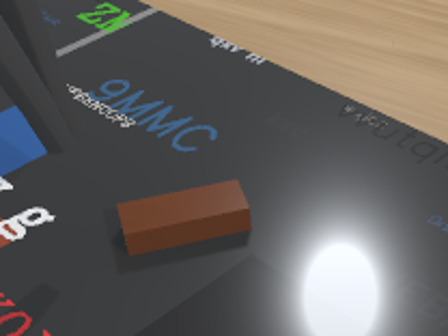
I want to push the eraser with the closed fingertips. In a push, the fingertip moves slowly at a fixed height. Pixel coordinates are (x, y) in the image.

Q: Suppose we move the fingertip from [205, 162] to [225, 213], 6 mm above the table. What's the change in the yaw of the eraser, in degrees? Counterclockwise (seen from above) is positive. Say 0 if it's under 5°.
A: -40
